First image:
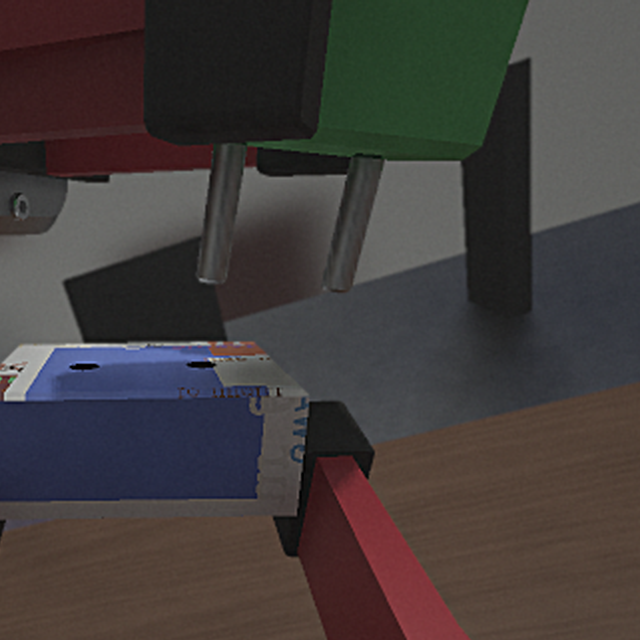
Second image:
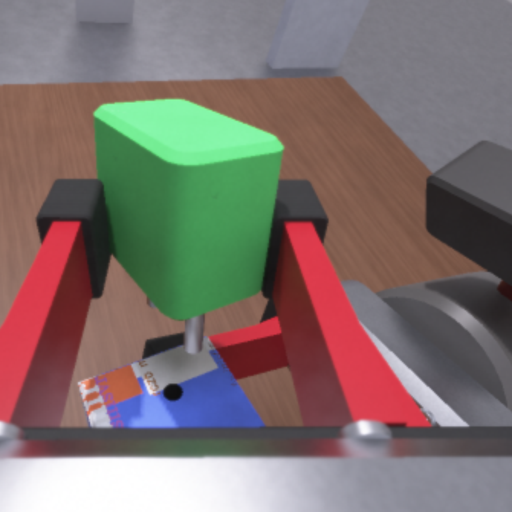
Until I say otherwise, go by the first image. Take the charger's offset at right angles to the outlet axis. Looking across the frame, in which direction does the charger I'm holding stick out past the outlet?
To the right.

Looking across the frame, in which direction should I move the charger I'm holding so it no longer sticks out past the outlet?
To the left.

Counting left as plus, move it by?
19.6 mm

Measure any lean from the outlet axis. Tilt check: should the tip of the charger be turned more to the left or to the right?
right

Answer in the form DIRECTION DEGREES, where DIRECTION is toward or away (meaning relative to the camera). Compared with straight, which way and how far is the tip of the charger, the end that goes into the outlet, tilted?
away 4

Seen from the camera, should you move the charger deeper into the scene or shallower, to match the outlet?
Deeper

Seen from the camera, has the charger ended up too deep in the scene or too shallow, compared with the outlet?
Too shallow
